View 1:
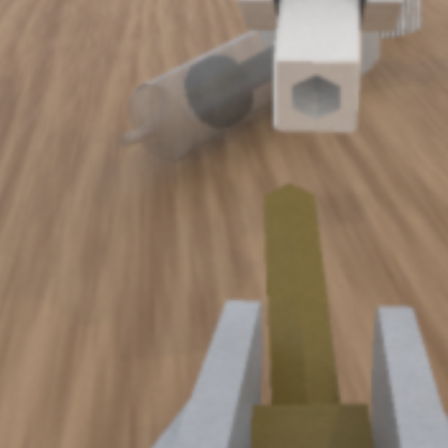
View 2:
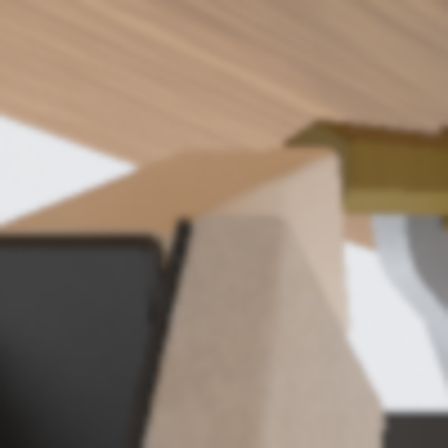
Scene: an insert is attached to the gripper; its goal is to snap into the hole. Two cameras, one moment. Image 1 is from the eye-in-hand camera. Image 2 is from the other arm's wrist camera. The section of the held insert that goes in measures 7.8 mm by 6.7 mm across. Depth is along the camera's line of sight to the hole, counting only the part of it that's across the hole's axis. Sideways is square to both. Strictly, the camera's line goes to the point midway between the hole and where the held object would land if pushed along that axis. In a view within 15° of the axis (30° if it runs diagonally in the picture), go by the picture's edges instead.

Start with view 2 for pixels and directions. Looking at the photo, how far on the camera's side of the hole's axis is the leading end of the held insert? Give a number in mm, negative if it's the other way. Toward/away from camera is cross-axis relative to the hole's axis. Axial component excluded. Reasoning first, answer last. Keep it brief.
View 2: tip at (316,165), hole at (263,243)
View 1: tip at (288,205), hole at (316,97)
Let g be the gap along the axis, d the offset away from view 2's camera, and s the offset downward in view 2
s ≈ -3.3 mm
In view 2 it looks 6.9 mm out along the axis: 0.4 g - 0.92 d - 0.03 s = 6.9
In view 1 it looks 14.4 mm out along the axis: 0.6 g - 0.33 d - 0.73 s = 14.4
Solving: g = 20.9 mm, d = 1.7 mm
So: -1.7
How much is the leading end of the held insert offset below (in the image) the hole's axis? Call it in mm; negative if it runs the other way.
-3.3
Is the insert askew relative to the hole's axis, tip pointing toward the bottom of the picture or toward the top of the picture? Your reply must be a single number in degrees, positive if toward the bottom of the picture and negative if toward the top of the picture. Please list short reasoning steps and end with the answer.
Tip at (316,165)
30 mm back along its center line: (445,174)
If it were straight, that would be at (416,116)
The difference has a component of 64.1 px toward the bottom of the picture
At about 10.44 px/mm, that's 64.1 / 10.44 = 6.1 mm
Its tail end leans asin(6.1 / 30) = 12° that way, so its tip points toward the top of the picture
So: -12
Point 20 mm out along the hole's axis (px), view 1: (312,188)
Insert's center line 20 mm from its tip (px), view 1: (296,298)
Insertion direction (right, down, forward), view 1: [0.08, -0.69, 0.71]
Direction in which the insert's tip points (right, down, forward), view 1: [0.00, -0.55, 0.83]
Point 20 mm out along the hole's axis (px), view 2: (349,194)
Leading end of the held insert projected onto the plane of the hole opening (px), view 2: (222,212)
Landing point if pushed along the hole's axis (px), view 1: (295,109)
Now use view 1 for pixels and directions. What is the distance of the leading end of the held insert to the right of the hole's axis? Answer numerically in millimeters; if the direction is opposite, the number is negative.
-2.9
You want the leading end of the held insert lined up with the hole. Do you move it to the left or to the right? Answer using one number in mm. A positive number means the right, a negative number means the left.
2.9
